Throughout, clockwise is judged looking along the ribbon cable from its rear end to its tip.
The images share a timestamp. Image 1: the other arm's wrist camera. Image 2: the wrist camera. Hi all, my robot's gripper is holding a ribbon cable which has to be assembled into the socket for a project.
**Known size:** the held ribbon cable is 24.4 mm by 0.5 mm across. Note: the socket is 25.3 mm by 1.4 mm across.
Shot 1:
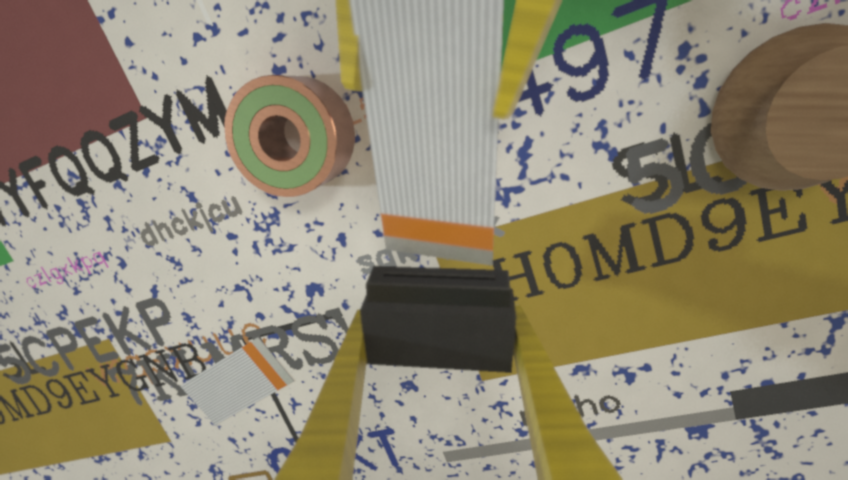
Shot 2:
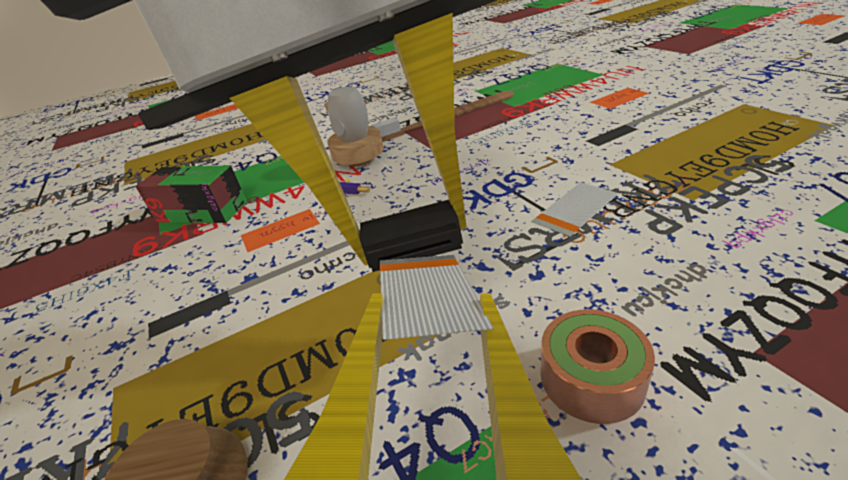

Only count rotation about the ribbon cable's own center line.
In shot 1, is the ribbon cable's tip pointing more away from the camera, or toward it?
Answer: Away
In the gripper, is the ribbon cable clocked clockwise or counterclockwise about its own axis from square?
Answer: Counterclockwise
